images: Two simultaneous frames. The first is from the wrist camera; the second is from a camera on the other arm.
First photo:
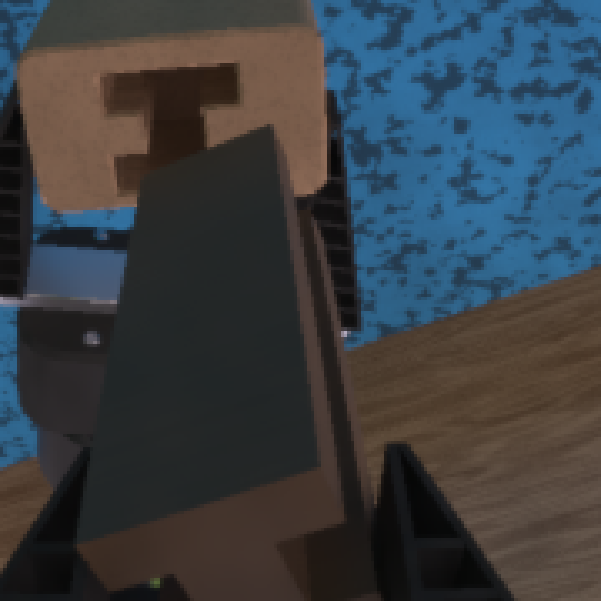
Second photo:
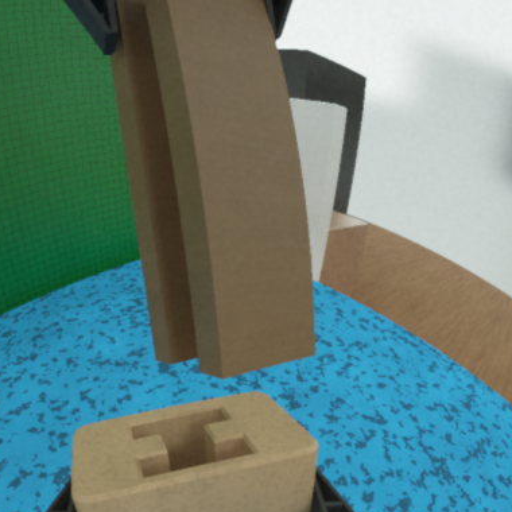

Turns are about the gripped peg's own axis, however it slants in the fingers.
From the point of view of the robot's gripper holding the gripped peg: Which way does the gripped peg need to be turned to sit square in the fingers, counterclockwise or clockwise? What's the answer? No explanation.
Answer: Clockwise
